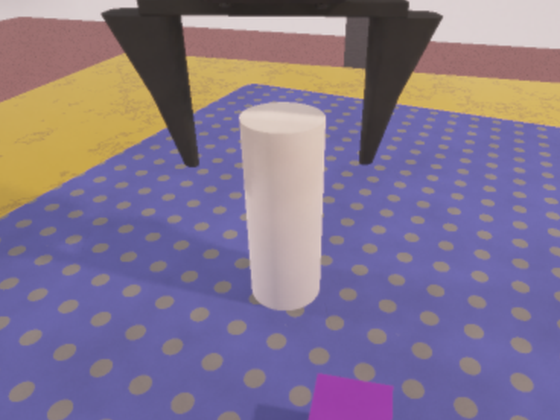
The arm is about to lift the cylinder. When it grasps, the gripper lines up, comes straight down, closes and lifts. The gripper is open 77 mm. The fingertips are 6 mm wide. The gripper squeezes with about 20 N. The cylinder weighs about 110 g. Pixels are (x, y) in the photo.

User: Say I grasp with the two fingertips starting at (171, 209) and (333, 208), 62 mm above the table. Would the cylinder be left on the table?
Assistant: Yes
